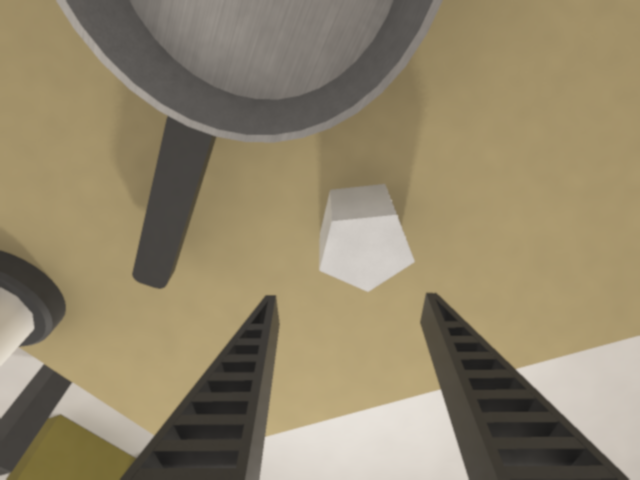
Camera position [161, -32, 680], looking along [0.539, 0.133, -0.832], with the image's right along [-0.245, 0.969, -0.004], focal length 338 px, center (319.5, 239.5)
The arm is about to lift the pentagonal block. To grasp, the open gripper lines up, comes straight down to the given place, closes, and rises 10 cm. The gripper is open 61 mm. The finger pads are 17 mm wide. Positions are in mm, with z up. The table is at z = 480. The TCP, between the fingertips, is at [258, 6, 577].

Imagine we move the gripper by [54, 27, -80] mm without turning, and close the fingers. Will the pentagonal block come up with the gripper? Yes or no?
No
